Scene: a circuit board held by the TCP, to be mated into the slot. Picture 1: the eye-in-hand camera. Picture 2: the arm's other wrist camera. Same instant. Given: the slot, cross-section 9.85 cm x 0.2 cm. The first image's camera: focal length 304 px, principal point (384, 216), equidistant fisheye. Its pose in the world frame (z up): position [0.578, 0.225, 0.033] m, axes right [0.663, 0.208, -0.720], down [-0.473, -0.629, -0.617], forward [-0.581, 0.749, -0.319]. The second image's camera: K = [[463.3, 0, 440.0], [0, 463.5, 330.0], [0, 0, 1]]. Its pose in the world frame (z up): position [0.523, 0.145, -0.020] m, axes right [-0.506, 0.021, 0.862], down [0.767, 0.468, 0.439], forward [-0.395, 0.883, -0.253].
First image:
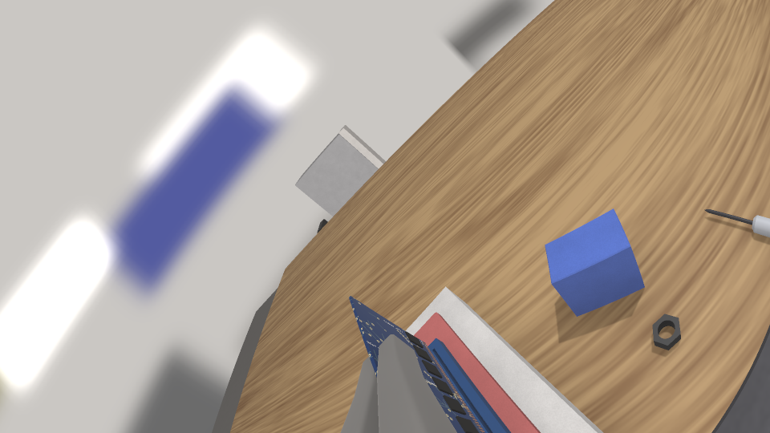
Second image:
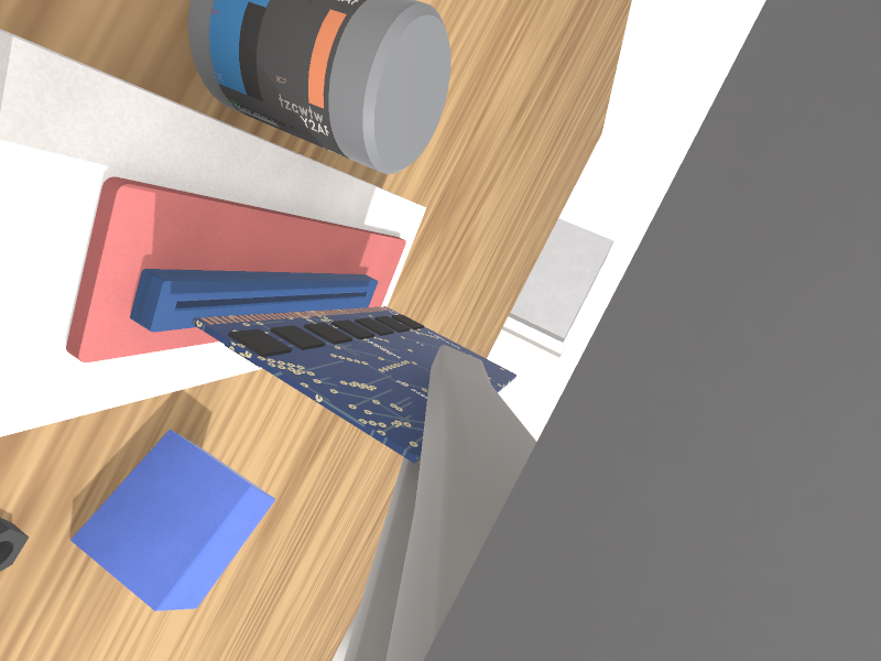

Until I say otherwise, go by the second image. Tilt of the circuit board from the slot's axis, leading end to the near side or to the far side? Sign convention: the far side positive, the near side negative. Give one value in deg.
2
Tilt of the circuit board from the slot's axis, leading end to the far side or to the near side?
Far side
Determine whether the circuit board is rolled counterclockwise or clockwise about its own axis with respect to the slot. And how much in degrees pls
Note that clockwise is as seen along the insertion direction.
Clockwise, 1°
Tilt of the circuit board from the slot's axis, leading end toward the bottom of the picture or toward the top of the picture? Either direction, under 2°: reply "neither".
neither
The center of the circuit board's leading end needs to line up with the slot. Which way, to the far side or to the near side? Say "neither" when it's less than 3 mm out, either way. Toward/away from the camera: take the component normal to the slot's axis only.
neither
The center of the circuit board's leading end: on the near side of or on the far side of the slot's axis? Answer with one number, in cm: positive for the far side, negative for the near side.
-0.2
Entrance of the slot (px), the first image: (464, 396)
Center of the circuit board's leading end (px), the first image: (457, 394)
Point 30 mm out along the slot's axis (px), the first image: (430, 380)
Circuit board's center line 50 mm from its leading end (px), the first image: (391, 363)
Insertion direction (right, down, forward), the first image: [0.72, 0.62, 0.32]
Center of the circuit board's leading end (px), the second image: (316, 312)
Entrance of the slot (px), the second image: (300, 298)
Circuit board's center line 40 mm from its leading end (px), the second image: (416, 367)
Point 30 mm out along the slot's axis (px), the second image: (371, 336)
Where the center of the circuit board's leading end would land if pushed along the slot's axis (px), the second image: (294, 300)
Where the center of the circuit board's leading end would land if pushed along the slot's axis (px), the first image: (467, 398)
